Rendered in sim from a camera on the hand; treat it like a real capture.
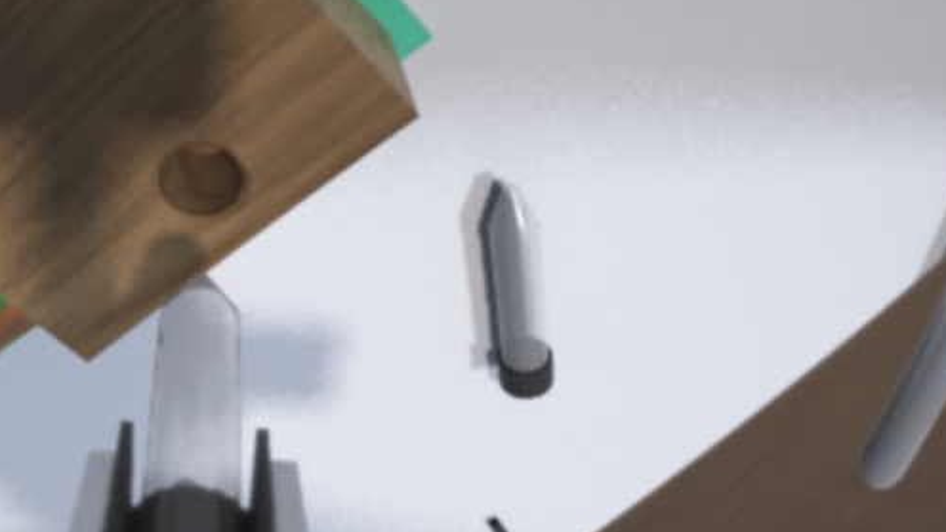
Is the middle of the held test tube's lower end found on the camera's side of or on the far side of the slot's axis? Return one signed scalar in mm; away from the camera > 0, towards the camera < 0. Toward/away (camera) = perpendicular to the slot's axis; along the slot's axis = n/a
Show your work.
Tip at (201, 281), slot at (200, 184)
Gap along the axis ≈ 29.7 mm
Pushed straight in, it lands at (206, 167)
Its miss has a component of 17.4 px towards the camera
Scale that way ≈ 5.61 px/mm
Offset = 17.4 / 5.61 = 3.1 mm
Answer: -3.1

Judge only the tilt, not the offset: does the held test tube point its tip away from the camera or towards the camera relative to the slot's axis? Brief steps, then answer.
If it were straight, the held test tube would be seen about 36° from end-on
It's seen about 34° from end-on
Its tail end leans 36 - 34 = 2° towards the camera, so its tip points away from the camera
Answer: away

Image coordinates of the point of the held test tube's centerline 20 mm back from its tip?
(197, 379)

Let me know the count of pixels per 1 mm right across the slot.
6.5

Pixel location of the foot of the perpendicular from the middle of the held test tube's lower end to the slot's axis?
(194, 299)
